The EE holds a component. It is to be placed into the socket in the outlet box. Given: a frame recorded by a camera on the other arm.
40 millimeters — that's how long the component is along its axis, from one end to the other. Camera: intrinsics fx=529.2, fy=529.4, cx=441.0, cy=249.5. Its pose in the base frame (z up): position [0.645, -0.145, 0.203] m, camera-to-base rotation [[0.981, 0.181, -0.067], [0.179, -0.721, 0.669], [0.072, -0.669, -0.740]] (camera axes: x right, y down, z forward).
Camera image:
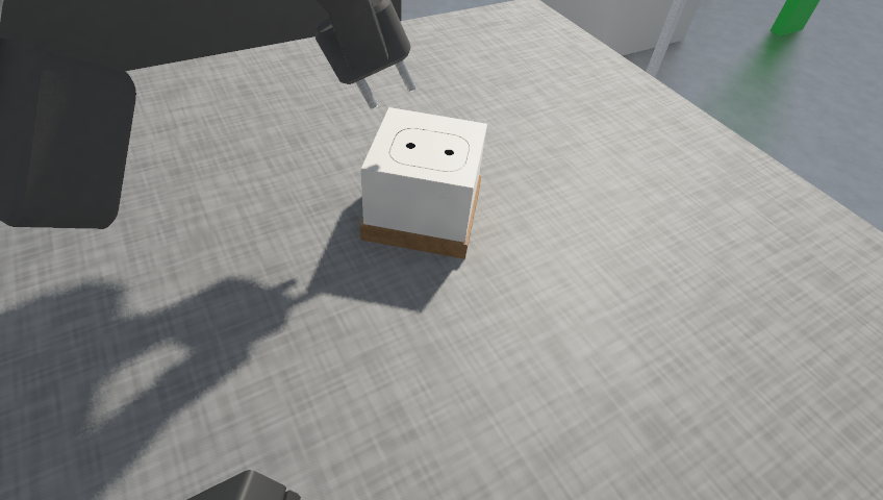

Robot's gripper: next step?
Tilt the component's tail end 26.3 degrees right and 4.8 degrees toward the camera, pivoting on its tip. Twist it 18.5 degrees clockwise, as seen from its tail end. Shift the component 18 mm right and 5 mm toward the camera. Then push it straight in.

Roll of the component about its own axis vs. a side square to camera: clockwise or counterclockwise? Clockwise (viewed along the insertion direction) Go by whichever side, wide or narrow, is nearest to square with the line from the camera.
Clockwise

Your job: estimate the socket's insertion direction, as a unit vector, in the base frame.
[0.00, 0.00, -1.00]

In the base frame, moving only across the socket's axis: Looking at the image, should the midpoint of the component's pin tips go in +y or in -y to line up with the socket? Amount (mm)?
1 mm -y

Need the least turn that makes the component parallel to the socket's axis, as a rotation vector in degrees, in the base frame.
[-1, 27, 0]
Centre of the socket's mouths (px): (429, 149)
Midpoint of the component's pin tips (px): (393, 98)
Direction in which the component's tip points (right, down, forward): [0.38, 0.67, 0.64]
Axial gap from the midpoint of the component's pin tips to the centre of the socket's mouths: 24 mm
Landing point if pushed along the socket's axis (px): (393, 141)
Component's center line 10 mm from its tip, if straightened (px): (393, 78)
